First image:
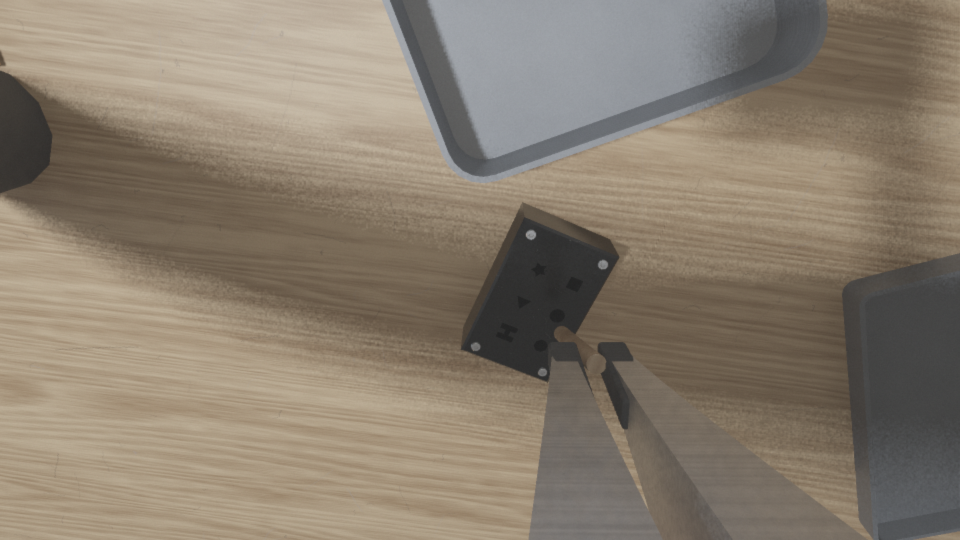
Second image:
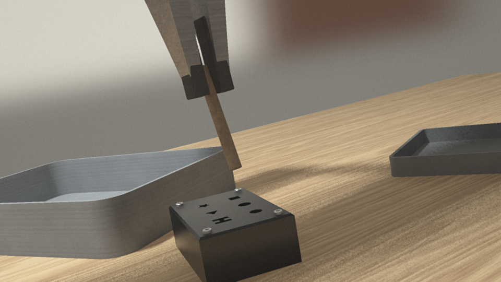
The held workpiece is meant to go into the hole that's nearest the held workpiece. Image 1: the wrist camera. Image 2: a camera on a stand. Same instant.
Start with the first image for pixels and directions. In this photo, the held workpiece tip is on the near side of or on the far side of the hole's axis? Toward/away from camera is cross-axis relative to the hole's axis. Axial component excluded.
Near side

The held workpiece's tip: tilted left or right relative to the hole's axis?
Left

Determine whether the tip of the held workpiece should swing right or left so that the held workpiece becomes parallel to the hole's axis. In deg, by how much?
Right, 9°

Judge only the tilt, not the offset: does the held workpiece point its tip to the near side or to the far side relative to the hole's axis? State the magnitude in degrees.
Far side, 19°

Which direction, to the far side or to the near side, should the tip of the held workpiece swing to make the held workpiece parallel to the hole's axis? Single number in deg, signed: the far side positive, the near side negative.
-19
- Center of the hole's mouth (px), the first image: (557, 315)
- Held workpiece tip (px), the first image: (561, 333)
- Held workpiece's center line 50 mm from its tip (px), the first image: (591, 359)
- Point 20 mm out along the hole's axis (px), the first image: (562, 338)
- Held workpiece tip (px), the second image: (236, 168)
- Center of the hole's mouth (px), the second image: (244, 204)
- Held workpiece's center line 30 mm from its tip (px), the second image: (217, 113)
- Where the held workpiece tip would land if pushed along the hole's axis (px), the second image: (242, 204)
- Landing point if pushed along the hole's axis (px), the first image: (557, 312)

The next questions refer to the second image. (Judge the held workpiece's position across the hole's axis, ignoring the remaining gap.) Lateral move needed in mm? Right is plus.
1.1 mm

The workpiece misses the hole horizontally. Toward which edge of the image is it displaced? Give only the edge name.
left
